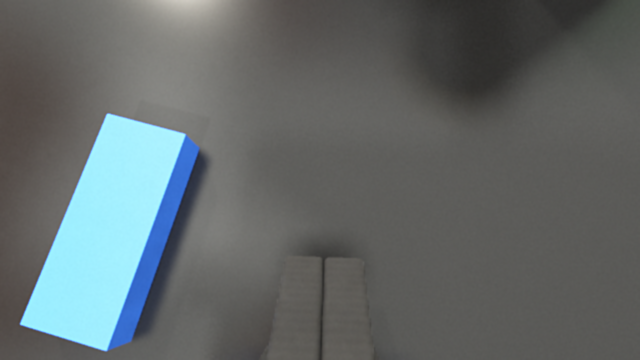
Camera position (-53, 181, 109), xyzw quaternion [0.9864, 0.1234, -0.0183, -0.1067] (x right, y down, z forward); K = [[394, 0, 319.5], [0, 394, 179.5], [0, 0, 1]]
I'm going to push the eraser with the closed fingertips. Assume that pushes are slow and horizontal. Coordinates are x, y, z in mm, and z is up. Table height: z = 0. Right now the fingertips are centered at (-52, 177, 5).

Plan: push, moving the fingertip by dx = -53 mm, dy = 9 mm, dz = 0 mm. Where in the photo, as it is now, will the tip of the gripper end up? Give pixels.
(140, 200)

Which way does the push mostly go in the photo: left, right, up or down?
left

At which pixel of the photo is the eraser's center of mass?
(119, 227)

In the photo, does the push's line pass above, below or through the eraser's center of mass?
Above it

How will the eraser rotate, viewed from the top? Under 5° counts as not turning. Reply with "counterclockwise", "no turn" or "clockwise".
counterclockwise
